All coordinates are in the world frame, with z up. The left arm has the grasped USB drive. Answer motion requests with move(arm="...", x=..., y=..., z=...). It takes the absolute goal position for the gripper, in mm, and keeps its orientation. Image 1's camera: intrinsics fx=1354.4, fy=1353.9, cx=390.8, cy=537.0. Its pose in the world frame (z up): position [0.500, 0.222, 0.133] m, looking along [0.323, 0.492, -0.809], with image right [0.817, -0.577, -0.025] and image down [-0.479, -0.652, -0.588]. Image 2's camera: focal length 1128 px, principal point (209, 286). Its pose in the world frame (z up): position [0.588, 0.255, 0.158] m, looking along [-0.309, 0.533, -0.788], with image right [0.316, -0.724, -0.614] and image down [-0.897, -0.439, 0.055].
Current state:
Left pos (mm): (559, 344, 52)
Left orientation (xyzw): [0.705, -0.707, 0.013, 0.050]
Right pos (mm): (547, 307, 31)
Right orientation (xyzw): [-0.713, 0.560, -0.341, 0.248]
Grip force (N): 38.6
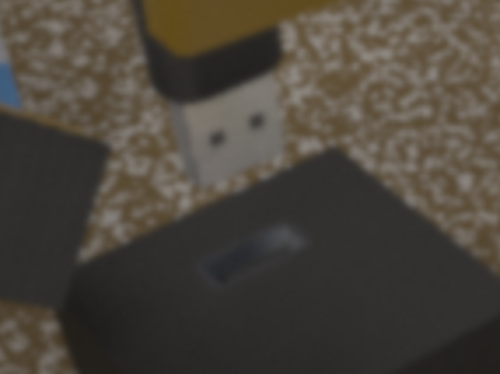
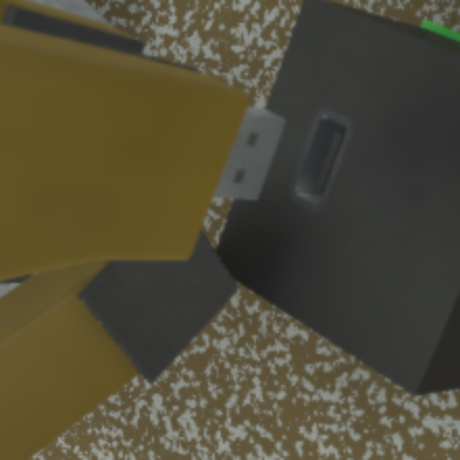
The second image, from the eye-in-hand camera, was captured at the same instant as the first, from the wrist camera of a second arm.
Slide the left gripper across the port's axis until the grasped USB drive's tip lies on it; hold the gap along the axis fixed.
move(arm="left", x=559, y=344, z=52)
